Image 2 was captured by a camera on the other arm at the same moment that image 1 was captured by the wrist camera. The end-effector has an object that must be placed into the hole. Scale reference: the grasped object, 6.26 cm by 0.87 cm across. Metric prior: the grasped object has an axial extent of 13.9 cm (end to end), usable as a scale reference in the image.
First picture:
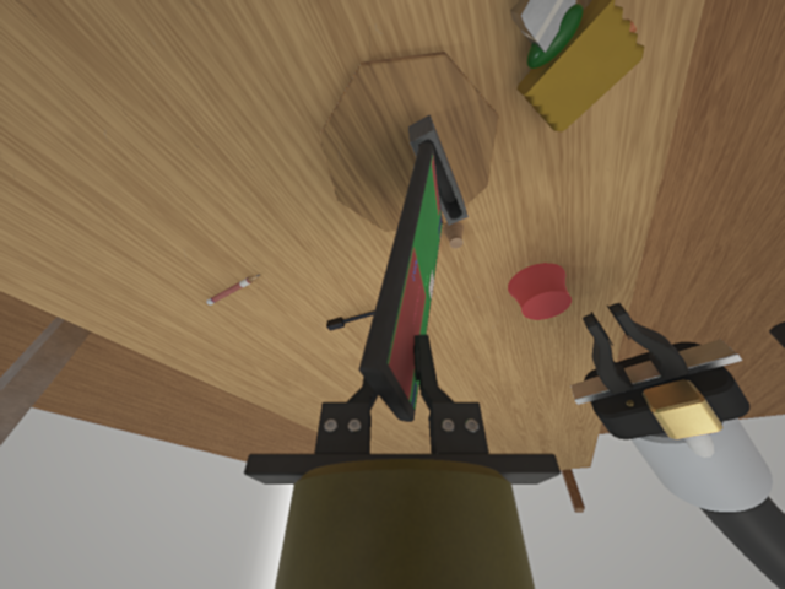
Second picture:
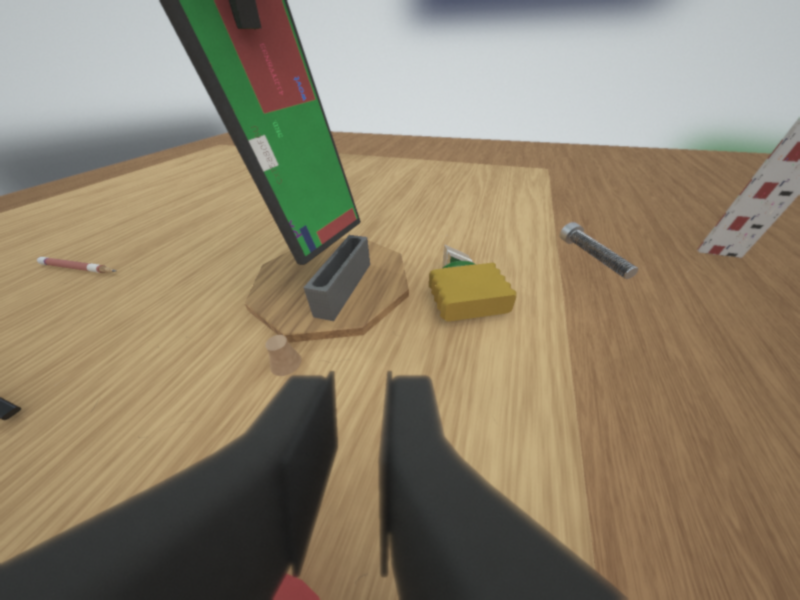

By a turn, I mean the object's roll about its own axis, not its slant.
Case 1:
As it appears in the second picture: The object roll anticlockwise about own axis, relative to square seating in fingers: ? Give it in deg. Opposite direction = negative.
13
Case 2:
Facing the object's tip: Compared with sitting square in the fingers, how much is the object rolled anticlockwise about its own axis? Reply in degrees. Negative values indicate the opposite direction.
-13
